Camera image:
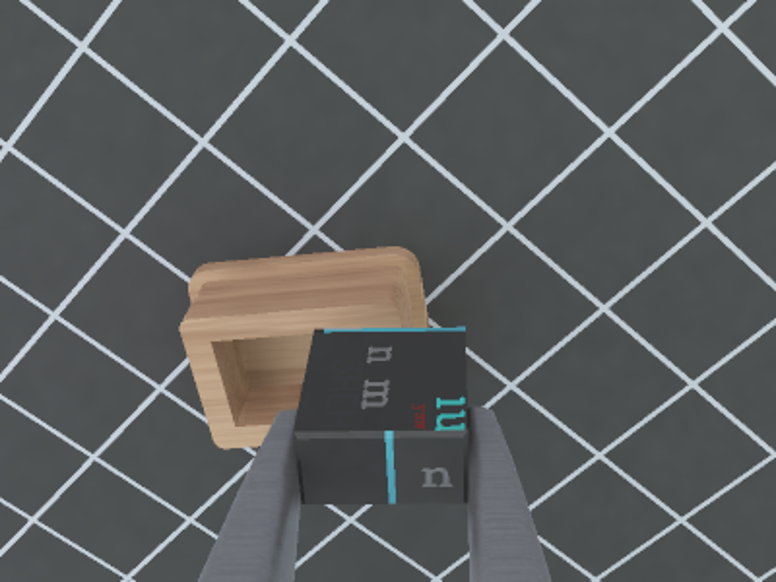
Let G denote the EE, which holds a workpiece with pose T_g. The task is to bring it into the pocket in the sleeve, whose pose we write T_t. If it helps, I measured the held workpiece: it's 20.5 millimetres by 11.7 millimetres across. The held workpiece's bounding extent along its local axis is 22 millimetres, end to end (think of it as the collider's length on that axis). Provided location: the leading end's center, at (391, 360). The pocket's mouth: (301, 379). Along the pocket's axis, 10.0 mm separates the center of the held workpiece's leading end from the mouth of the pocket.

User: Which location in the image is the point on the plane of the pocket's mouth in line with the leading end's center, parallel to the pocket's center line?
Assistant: (399, 320)
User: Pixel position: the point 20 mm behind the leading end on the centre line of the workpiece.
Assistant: (383, 461)
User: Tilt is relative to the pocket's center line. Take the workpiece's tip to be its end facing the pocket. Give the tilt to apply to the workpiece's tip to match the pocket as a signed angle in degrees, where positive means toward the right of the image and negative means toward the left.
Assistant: +4°
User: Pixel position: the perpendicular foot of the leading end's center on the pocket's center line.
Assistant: (288, 420)
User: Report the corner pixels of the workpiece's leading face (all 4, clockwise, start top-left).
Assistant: (319, 329), (460, 328), (461, 389), (325, 390)
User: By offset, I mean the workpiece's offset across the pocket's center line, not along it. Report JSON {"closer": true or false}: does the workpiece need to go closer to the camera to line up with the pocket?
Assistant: {"closer": false}
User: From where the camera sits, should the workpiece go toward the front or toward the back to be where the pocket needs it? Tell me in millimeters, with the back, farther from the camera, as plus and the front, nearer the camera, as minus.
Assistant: +14.7 mm
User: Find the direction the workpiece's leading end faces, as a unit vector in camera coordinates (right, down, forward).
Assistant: [-0.01, -0.50, 0.87]
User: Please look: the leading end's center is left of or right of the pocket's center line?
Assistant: Right
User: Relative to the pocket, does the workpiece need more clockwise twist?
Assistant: No.
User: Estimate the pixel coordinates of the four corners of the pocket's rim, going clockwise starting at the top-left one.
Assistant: (210, 341), (373, 328), (390, 415), (235, 427)
